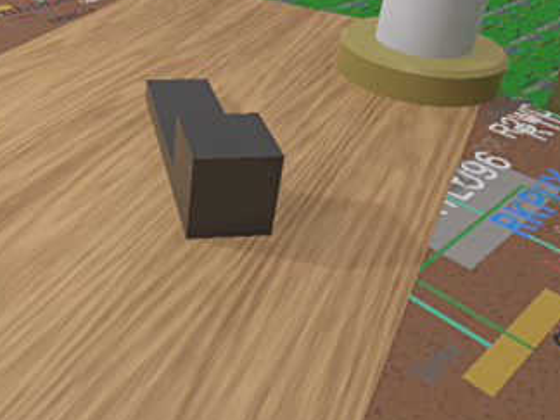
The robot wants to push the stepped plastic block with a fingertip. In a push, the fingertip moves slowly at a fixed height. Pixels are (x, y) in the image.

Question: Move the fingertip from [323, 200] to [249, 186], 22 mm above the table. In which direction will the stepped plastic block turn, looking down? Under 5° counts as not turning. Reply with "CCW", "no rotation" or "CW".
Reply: CW

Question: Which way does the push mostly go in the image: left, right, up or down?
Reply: left
